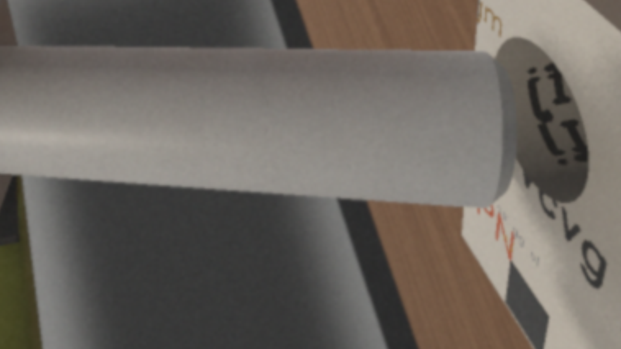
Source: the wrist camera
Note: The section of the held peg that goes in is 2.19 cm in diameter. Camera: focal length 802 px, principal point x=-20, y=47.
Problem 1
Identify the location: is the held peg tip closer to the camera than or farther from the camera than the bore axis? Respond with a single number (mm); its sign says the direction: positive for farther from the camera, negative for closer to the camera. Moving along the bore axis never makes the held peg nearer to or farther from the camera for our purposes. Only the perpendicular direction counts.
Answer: +4.8

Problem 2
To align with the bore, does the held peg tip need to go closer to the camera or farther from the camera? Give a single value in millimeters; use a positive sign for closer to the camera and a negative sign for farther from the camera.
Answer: +4.8

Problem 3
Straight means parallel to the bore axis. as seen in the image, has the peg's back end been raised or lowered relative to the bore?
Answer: it's been raised.

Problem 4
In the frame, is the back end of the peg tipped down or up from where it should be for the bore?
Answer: up

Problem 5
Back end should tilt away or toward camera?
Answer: toward

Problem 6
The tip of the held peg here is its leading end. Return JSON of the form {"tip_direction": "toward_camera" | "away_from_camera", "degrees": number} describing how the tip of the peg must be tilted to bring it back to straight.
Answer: {"tip_direction": "away_from_camera", "degrees": 9}
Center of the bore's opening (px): x=536, y=118
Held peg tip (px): x=500, y=129
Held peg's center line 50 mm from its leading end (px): x=140, y=114
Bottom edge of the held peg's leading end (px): x=501, y=194
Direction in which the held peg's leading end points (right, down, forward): [0.93, 0.01, -0.36]
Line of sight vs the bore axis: 67°
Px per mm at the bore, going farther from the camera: 3.5
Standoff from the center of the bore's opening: 2.8 mm
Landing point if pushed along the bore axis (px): x=521, y=125
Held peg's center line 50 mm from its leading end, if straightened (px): x=143, y=197
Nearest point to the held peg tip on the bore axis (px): x=513, y=123
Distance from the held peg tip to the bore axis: 4.9 mm
